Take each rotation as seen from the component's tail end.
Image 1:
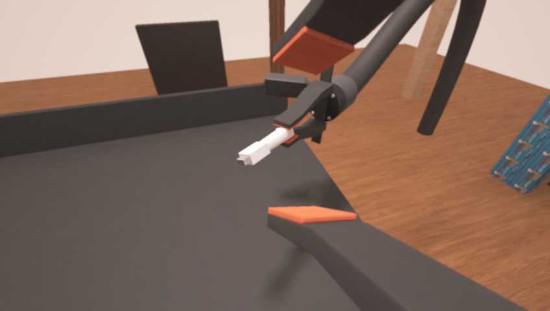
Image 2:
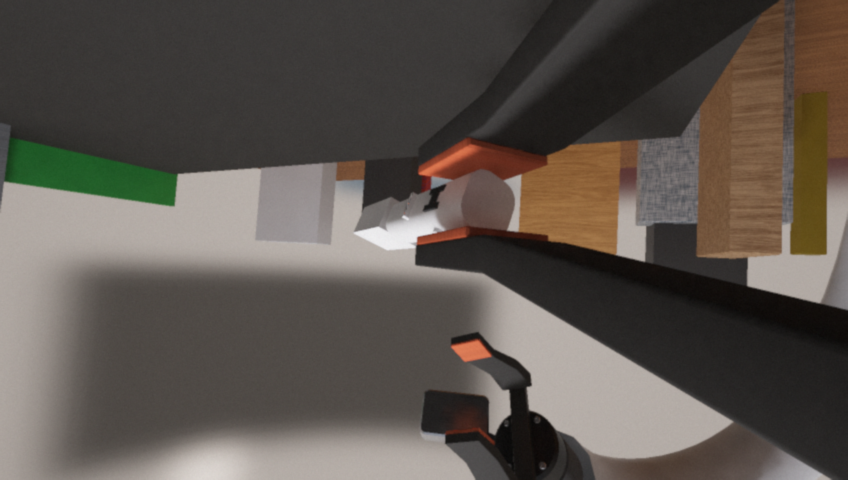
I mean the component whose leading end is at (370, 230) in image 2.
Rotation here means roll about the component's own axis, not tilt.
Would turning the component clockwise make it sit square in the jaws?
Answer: no
